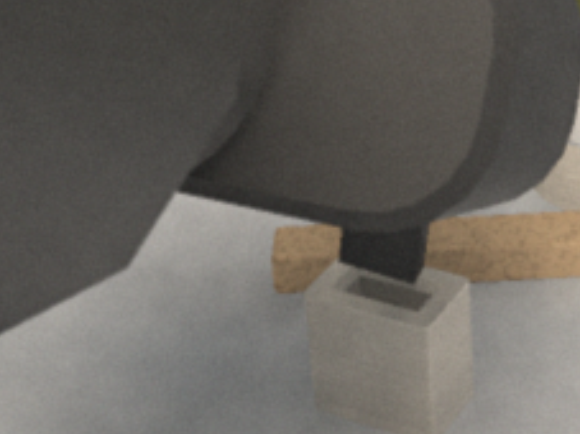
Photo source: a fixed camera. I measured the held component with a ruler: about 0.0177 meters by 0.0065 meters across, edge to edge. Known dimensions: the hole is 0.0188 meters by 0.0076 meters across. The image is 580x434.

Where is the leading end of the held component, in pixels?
(380, 264)
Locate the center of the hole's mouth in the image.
(386, 286)
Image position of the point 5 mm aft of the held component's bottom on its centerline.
(383, 247)
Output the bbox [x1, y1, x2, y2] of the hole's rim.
[341, 267, 432, 305]
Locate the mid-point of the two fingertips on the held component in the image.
(415, 55)
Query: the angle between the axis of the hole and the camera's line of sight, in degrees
56
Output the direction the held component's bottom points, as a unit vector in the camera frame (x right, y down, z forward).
[-0.14, 0.85, 0.51]
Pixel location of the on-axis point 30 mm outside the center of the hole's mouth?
(378, 169)
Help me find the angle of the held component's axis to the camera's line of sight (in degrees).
51
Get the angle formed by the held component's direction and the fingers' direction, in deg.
59
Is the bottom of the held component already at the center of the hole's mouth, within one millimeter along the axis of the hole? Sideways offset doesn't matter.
no
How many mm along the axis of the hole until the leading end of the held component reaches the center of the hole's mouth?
6.8 mm
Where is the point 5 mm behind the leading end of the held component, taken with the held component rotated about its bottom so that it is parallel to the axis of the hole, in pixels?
(379, 245)
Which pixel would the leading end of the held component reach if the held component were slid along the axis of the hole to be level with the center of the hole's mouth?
(382, 290)
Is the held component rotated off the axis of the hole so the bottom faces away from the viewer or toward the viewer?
away
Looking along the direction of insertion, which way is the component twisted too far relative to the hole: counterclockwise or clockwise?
counterclockwise
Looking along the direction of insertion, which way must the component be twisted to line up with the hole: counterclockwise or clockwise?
clockwise
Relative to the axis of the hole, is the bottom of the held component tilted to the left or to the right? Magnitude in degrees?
9 deg left
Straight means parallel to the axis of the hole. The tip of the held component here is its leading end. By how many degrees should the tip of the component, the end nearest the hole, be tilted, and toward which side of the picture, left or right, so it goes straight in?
9° to the right
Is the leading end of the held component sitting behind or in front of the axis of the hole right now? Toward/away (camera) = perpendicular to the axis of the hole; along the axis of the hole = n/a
in front
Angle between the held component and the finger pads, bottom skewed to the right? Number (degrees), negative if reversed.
-5
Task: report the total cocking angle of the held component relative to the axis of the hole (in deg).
11
